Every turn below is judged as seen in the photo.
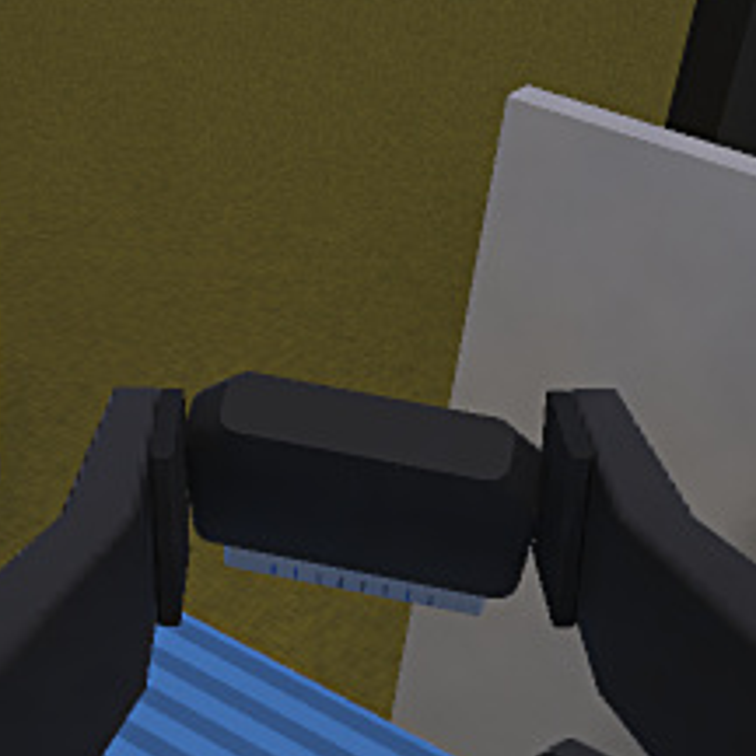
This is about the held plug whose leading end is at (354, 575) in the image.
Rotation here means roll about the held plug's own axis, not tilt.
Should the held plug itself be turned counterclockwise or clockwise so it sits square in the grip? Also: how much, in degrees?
counterclockwise, 12°
